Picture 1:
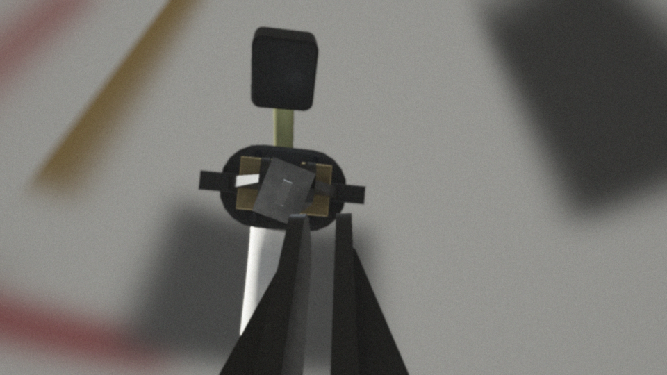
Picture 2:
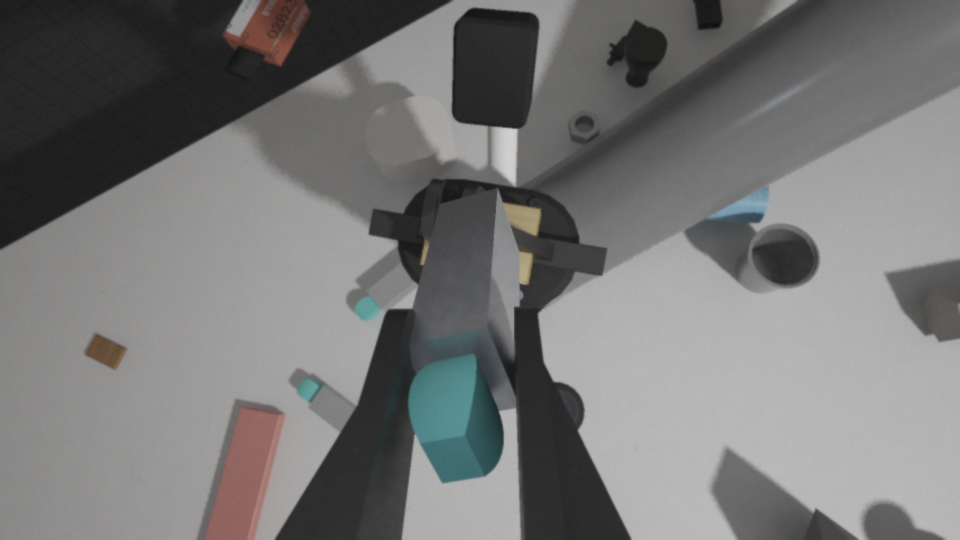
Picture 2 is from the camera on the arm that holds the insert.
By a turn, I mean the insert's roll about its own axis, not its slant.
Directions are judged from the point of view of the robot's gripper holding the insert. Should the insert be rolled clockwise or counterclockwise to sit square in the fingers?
clockwise
